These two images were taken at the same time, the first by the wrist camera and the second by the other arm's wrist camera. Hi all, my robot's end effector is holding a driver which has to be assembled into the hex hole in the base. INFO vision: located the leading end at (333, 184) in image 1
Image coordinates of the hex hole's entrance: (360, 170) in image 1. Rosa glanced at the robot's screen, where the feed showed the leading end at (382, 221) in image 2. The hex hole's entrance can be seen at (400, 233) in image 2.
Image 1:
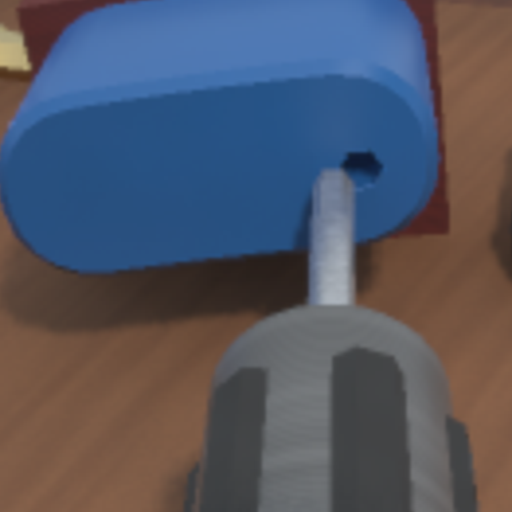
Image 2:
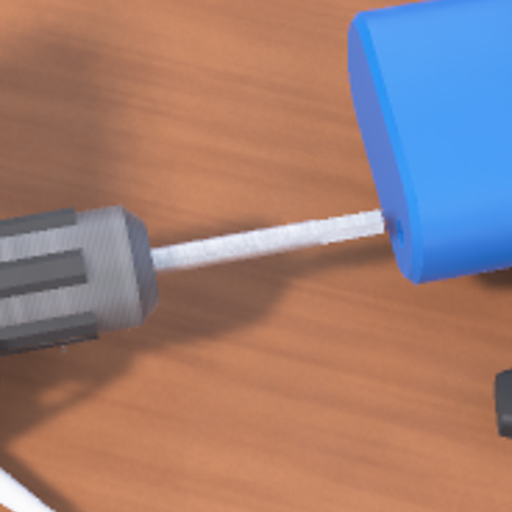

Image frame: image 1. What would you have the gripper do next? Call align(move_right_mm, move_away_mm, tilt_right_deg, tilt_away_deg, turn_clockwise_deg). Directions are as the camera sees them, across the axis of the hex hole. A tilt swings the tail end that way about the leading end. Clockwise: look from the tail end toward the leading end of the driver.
align(2.7, -0.5, 0, 0, -2)
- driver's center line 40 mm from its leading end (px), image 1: (329, 416)
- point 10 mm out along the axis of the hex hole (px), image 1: (361, 215)
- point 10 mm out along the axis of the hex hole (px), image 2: (335, 244)
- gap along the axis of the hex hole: 2.1 mm
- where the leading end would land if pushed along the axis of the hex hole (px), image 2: (395, 218)
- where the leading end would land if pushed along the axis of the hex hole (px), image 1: (333, 175)
